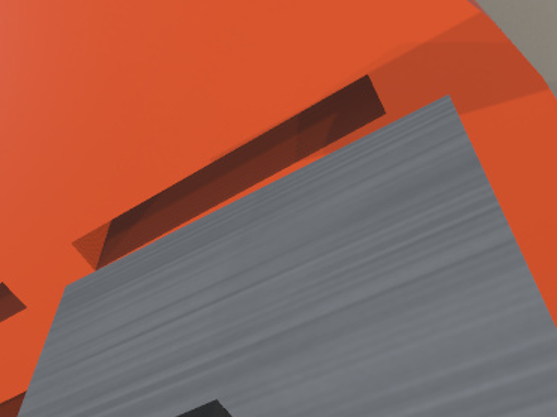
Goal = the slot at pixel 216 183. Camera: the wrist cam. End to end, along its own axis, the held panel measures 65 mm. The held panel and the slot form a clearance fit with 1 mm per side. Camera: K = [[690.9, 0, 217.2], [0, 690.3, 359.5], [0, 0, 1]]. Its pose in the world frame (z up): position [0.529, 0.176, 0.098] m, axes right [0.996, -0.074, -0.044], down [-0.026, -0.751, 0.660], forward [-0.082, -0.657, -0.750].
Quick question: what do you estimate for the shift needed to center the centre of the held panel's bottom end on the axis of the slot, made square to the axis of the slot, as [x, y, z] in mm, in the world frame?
[-4.9, -8.1, 0.0]

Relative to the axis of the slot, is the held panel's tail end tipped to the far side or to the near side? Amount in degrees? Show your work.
If it were straight, the held panel would be seen about 29° from end-on
It's seen about 31° from end-on
Its tail end leans 31 - 29 = 2° to the far side, so its leading end points to the near side
Answer: 2° to the far side

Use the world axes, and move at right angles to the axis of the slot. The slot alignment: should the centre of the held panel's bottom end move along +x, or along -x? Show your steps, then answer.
Move right ≈ -3.8 mm, along [0.99, -0.13, 0.00]
Move to the far side ≈ 8.7 mm, along [-0.13, -0.99, 0.00]
x: -3.8 × 0.99 + 8.7 × -0.13 = -4.9 mm
Answer: -x

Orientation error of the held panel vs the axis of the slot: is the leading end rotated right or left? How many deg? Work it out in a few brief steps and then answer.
Leading end at (243, 215)
20 mm back along its center line: (235, 324)
If it were straight, that would be at (239, 320)
The difference has a component of 3.5 px left
At about 10.46 px/mm, that's 3.5 / 10.46 = 0.3 mm
Its tail end leans asin(0.3 / 20) = 1° that way, so its leading end points right
Answer: 1° right

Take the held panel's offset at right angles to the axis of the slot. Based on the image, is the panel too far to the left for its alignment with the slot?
No

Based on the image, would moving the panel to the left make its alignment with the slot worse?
No

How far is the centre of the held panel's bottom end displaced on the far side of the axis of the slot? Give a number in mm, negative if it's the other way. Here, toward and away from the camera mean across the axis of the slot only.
-8.7

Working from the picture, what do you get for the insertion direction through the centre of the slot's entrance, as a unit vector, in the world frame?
[0.00, 0.00, -1.00]

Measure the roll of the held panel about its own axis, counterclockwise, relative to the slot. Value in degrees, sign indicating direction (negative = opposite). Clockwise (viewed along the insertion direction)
-1

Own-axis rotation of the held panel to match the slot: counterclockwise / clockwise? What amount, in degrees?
1° counterclockwise

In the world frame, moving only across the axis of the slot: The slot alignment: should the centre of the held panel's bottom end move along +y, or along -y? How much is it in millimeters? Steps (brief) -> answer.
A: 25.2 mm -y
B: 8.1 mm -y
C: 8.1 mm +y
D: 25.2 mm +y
Move right ≈ -3.8 mm, along [0.99, -0.13, 0.00]
Move to the far side ≈ 8.7 mm, along [-0.13, -0.99, 0.00]
y: -3.8 × -0.13 + 8.7 × -0.99 = -8.1 mm
Answer: B

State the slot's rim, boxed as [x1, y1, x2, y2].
[70, 73, 386, 271]

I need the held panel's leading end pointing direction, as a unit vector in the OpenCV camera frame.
[0.06, -0.68, 0.73]

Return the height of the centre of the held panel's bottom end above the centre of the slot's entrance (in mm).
24.4

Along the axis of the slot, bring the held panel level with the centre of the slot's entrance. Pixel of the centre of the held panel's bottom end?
(245, 129)
